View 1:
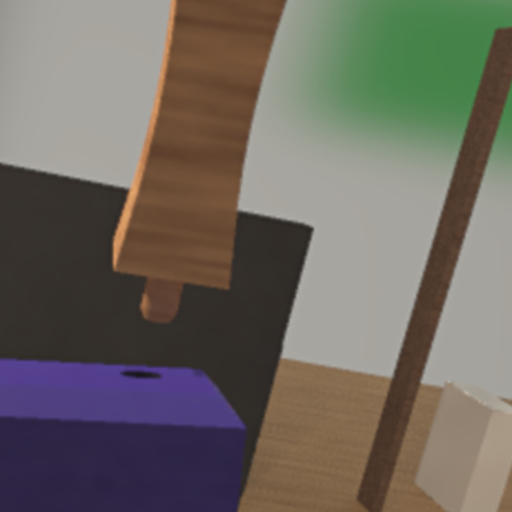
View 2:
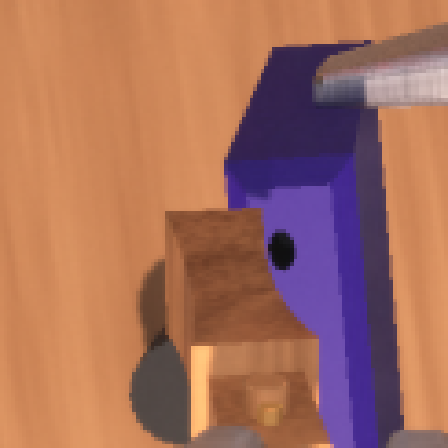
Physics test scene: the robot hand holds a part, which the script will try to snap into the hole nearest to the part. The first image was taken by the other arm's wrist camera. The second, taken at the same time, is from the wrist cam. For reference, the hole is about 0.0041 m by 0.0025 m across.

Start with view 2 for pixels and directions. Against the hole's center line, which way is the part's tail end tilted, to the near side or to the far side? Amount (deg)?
Near side, 9°

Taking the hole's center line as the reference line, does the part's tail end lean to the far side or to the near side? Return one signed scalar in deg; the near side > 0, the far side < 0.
+9

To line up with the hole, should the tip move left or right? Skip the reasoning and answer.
Right

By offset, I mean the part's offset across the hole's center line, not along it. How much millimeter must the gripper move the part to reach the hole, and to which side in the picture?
6.4 mm to the right

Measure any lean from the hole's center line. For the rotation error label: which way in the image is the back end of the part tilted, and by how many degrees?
Right, 10°

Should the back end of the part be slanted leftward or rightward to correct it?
It should be slanted leftward.
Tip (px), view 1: [157, 319]
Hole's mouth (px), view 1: [141, 374]
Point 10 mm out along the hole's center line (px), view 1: [150, 271]
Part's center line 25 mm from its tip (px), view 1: [210, 71]
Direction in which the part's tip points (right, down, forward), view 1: [-0.13, 0.90, 0.42]
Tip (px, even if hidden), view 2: [209, 250]
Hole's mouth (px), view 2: [281, 250]
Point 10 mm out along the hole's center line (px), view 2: [270, 292]
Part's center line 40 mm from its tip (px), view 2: [254, 418]
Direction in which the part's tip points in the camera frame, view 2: [-0.25, -0.11, 0.96]
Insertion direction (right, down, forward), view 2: [-0.03, -0.20, 0.98]
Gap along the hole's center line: 4.1 mm
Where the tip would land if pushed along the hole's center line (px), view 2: [215, 234]
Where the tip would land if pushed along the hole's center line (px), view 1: [153, 358]

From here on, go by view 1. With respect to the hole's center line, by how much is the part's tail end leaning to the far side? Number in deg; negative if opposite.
-12

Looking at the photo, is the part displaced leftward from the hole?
No

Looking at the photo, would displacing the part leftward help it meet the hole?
Yes
